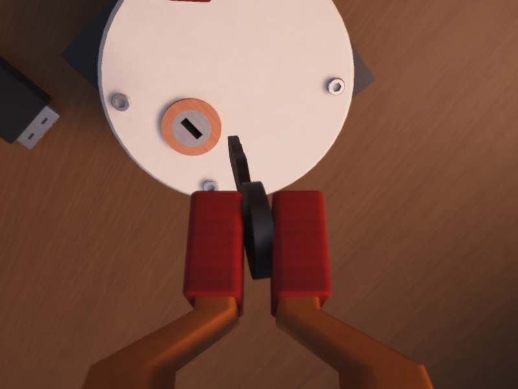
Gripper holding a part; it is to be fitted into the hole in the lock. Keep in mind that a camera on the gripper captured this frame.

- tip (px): (232,139)
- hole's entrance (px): (191,128)
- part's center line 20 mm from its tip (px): (243,180)
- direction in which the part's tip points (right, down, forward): [-0.18, -0.60, 0.78]
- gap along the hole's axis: 40 mm
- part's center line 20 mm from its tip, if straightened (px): (236,171)
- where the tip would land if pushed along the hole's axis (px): (227,99)
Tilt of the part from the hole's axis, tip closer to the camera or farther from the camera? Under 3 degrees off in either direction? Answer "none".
closer
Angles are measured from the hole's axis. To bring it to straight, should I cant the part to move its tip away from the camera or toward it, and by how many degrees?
Tip away from the camera, 8°
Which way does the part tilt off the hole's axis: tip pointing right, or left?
left
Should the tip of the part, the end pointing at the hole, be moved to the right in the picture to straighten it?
Yes
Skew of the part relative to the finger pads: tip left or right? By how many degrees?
10 degrees left
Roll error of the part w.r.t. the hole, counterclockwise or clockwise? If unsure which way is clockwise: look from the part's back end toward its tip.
clockwise
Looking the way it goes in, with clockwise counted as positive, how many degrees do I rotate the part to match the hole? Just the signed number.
-39
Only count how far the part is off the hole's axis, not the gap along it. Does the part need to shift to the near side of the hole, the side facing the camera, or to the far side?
far
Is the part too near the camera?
Yes
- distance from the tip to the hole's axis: 18 mm
